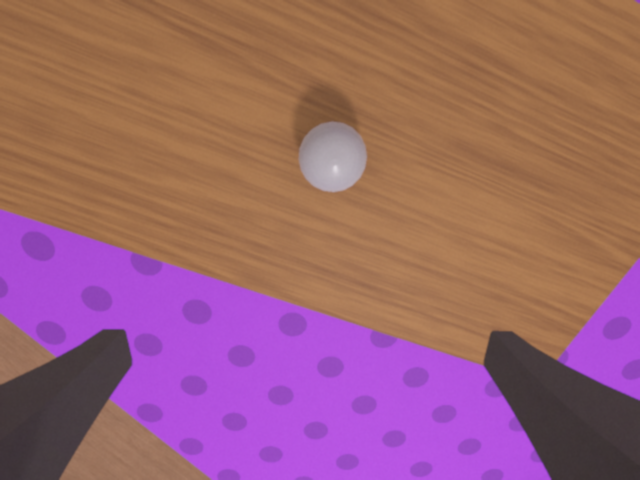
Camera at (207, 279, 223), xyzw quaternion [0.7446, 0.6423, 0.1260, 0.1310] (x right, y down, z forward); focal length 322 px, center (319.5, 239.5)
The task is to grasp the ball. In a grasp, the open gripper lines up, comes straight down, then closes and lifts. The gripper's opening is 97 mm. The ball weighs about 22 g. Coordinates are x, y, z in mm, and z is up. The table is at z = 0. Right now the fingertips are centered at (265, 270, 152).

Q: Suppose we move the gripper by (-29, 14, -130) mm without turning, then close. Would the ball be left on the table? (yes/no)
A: no

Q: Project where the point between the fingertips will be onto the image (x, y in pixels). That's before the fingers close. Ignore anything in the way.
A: (327, 165)

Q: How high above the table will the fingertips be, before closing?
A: 22 mm

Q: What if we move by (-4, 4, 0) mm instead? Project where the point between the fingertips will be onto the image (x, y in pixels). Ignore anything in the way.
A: (324, 333)

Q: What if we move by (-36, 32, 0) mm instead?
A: (426, 200)

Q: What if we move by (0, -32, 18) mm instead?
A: (169, 419)

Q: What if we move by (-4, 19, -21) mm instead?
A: (366, 287)

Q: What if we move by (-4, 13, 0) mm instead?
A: (356, 327)

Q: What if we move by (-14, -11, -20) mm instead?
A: (269, 272)

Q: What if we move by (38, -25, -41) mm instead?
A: (266, 361)
